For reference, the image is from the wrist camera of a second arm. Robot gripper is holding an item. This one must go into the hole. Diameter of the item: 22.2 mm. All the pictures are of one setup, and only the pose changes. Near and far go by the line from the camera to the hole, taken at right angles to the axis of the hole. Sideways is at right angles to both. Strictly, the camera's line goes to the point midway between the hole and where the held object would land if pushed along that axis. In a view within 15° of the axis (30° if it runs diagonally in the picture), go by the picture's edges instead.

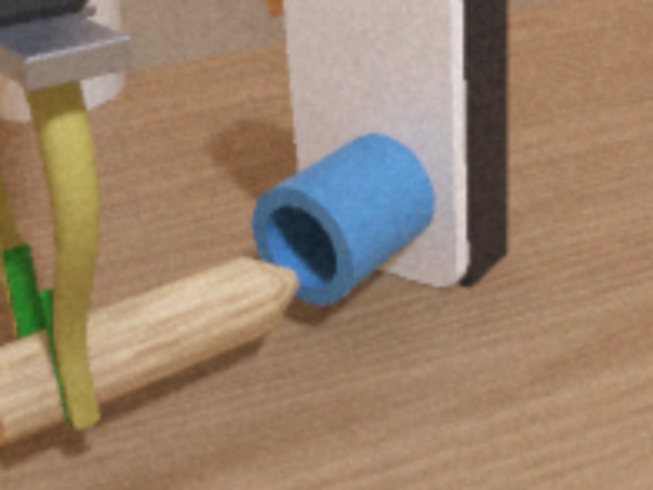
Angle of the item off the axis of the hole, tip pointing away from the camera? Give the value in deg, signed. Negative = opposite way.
-9

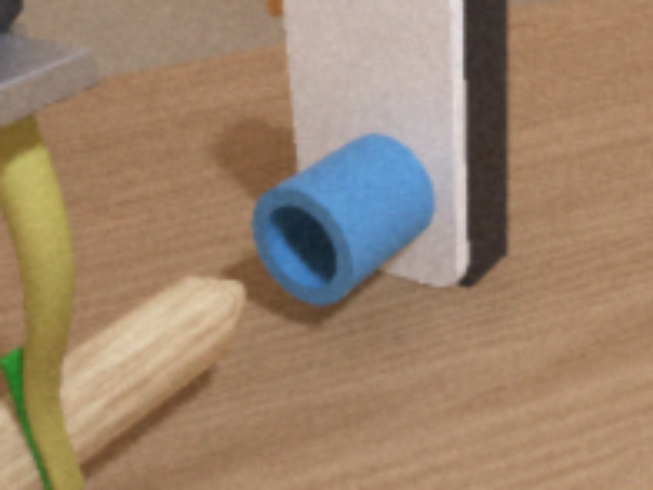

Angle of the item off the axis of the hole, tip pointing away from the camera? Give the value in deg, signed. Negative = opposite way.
0

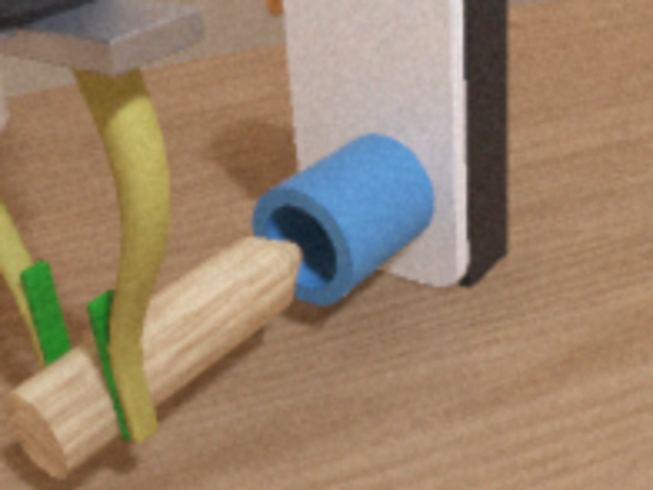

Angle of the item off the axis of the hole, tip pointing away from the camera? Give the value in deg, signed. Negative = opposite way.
0

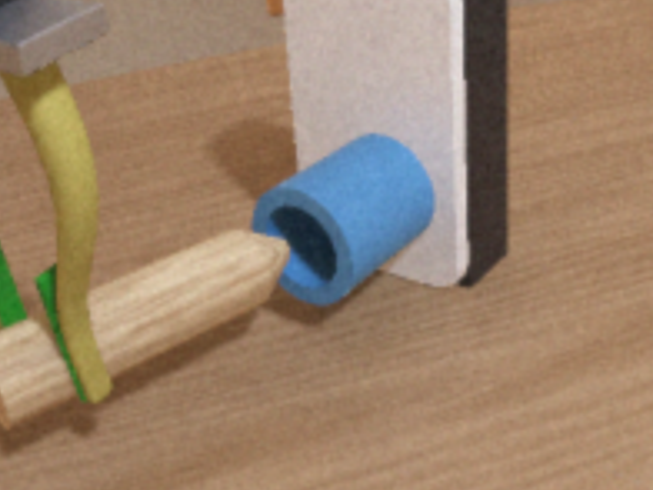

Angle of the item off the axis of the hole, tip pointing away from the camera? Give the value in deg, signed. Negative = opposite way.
-9

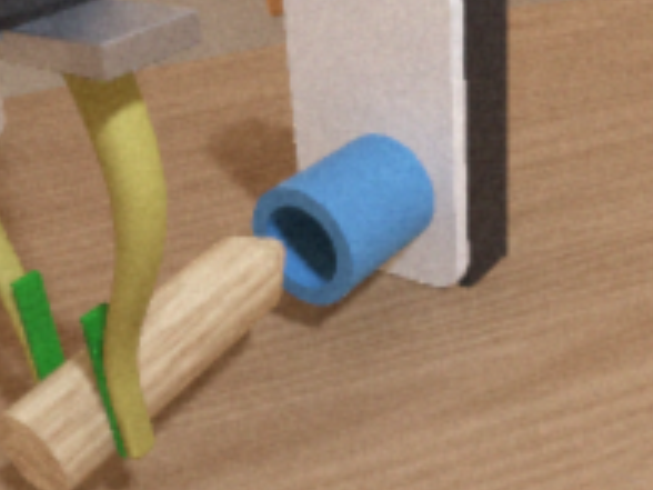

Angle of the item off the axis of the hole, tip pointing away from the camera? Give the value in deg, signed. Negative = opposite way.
2
